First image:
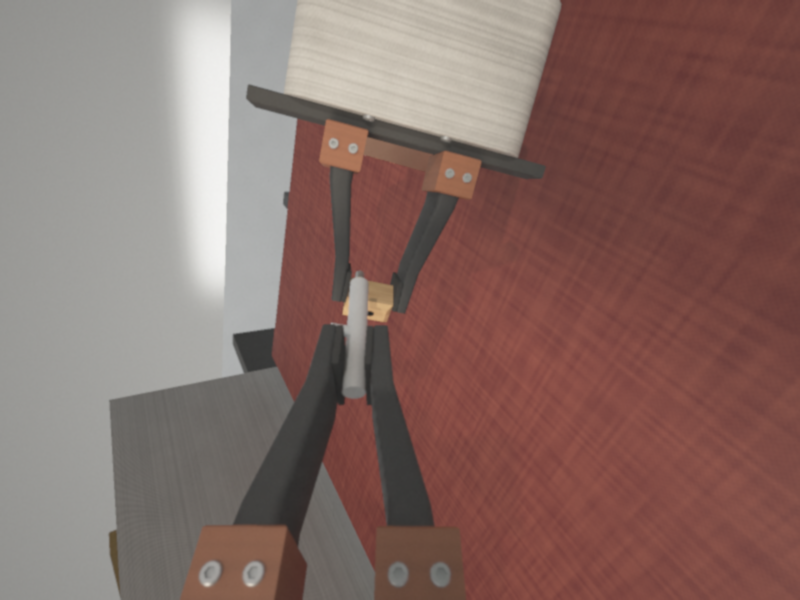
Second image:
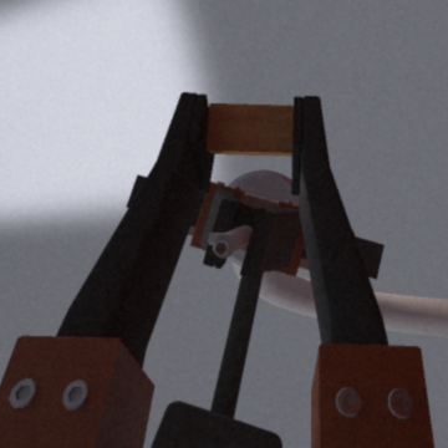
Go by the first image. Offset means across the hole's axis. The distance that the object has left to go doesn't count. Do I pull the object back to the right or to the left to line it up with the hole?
right
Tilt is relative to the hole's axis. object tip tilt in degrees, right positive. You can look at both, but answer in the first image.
-2
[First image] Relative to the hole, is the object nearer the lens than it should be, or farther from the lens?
Nearer
